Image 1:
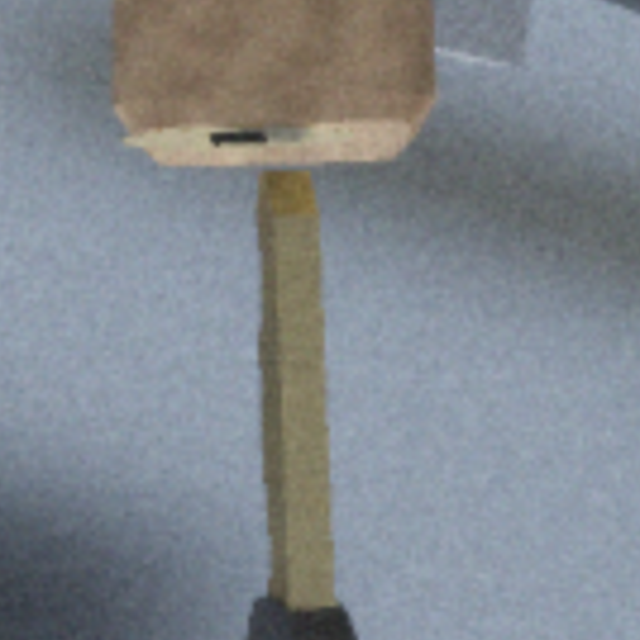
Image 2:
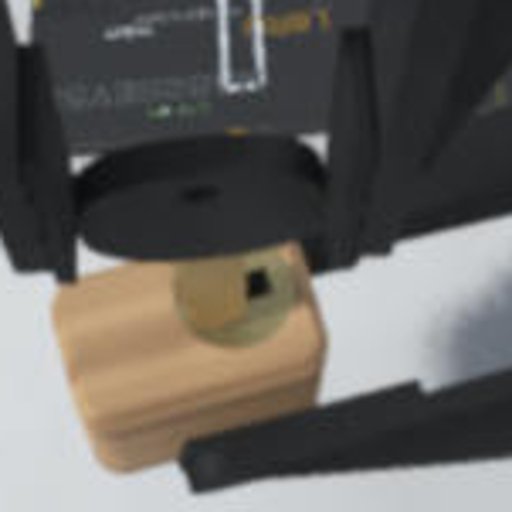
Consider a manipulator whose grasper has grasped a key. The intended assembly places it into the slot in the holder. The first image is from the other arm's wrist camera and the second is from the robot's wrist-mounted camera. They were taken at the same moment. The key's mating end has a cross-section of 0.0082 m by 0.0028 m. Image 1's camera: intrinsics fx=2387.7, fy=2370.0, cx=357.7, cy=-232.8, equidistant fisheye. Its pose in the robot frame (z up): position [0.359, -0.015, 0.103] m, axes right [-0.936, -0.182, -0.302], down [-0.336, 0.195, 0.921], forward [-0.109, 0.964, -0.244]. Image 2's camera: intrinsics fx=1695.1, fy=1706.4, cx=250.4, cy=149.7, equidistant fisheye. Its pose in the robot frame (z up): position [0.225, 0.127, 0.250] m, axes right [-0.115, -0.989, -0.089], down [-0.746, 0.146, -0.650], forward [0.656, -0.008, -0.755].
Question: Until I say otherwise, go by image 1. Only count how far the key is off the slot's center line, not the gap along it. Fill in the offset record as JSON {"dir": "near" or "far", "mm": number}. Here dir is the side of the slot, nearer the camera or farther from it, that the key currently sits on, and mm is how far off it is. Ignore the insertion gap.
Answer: {"dir": "far", "mm": 3.8}
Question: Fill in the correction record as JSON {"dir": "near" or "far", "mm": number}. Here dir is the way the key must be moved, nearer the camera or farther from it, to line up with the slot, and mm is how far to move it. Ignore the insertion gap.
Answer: {"dir": "near", "mm": 3.8}
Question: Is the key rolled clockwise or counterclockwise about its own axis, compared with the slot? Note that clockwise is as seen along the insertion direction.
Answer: clockwise
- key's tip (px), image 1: (283, 171)
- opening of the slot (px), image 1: (238, 137)
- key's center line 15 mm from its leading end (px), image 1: (292, 410)
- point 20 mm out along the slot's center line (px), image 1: (248, 464)
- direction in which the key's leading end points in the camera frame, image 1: [-0.04, -0.97, 0.24]
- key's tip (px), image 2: (208, 315)
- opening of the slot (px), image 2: (233, 290)
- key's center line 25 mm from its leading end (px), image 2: (203, 246)
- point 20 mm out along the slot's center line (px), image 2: (232, 233)
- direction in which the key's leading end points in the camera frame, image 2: [-0.01, 0.37, 0.93]
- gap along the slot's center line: 1.9 mm
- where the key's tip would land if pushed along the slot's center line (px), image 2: (208, 320)
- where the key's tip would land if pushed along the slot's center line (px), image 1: (282, 142)
